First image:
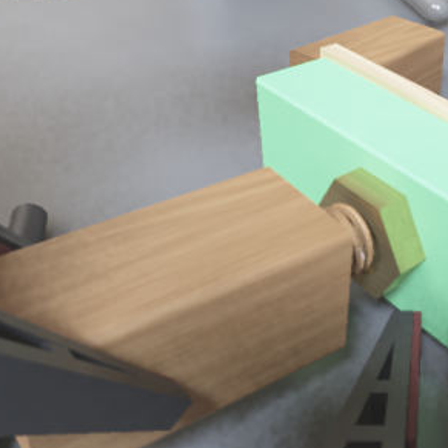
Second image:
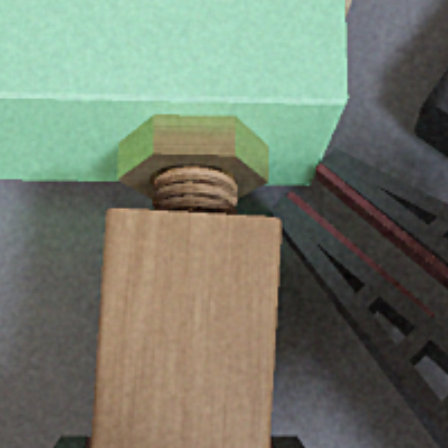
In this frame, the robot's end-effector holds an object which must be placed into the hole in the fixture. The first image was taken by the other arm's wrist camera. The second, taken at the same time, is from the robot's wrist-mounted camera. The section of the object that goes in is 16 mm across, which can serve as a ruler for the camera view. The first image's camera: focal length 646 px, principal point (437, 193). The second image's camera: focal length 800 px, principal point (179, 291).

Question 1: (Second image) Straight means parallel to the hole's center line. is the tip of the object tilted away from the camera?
yes
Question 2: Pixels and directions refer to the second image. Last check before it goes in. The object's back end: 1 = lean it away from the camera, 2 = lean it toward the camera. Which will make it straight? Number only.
1
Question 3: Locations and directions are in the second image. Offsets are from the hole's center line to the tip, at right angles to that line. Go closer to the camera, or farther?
Farther.
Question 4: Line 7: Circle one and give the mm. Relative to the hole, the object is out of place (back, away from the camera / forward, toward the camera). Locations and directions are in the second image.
Forward, toward the camera, 2.0 mm
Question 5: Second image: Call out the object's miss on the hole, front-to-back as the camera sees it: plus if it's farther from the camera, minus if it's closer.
-2.0 mm
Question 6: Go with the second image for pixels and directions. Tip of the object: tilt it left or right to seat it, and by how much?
Left by 2°
